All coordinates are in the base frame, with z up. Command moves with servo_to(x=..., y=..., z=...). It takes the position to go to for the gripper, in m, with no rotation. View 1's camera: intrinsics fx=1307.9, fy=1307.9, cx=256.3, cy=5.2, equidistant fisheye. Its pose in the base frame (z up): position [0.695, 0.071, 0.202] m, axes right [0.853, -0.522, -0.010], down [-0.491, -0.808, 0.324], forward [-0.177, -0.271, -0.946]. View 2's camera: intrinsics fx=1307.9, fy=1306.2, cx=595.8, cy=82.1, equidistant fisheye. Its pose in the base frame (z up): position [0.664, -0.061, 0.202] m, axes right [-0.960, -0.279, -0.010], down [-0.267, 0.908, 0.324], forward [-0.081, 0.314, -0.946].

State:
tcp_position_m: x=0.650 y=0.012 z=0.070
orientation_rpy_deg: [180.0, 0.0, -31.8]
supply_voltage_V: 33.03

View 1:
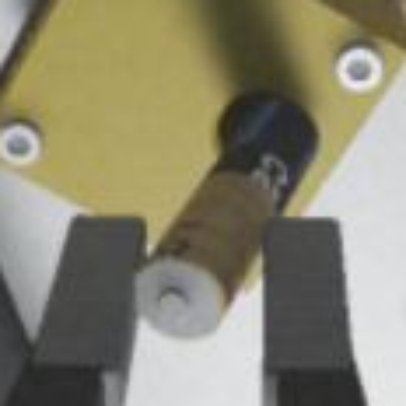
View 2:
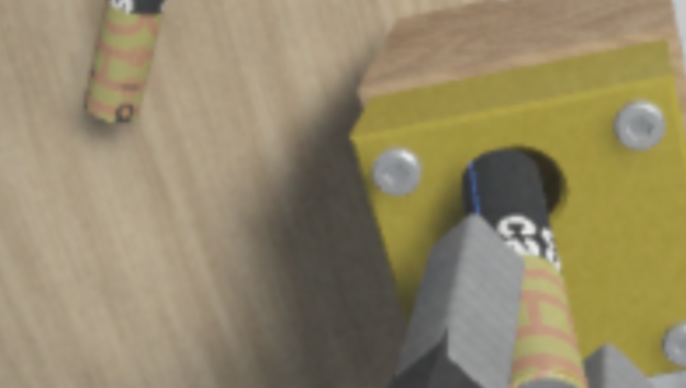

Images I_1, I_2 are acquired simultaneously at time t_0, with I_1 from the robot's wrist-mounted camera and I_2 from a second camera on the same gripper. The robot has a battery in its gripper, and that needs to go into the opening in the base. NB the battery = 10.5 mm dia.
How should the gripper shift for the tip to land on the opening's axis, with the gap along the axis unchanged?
servo_to(x=0.647, y=0.013, z=0.070)
